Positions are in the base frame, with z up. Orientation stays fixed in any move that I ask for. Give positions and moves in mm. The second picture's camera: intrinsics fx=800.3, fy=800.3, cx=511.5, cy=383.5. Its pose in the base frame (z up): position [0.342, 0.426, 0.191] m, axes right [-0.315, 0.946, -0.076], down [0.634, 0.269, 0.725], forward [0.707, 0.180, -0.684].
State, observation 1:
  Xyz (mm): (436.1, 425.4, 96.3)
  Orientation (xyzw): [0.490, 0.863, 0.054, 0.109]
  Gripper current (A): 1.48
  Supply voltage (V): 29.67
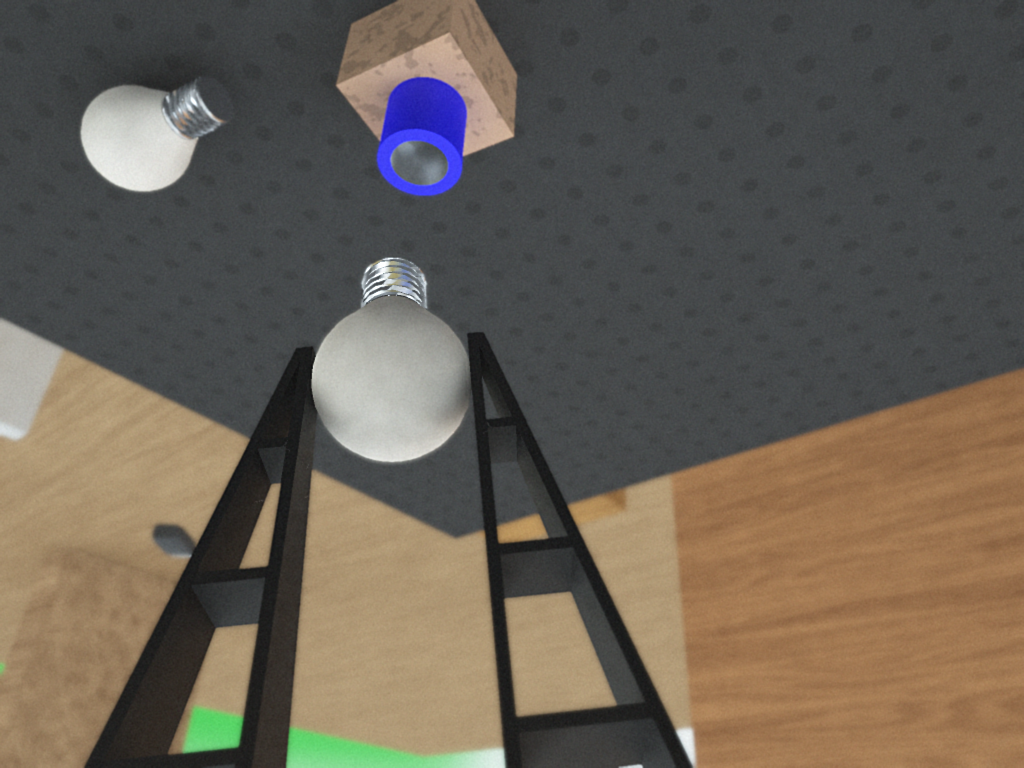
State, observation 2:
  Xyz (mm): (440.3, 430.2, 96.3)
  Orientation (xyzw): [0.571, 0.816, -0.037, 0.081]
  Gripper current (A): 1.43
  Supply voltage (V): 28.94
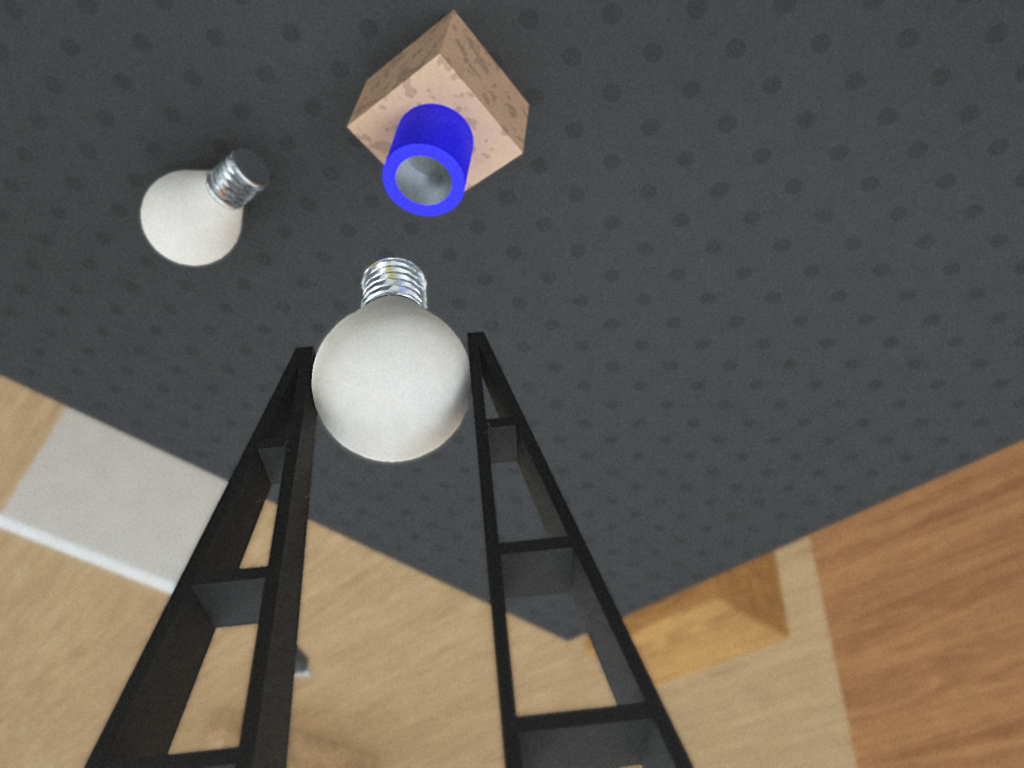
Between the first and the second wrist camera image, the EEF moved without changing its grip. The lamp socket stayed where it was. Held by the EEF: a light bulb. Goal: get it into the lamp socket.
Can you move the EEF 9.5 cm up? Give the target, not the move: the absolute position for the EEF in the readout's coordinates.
(440.3, 430.2, 191.3)
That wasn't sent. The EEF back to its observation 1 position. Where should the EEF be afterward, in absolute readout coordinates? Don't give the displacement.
(436.1, 425.4, 96.3)
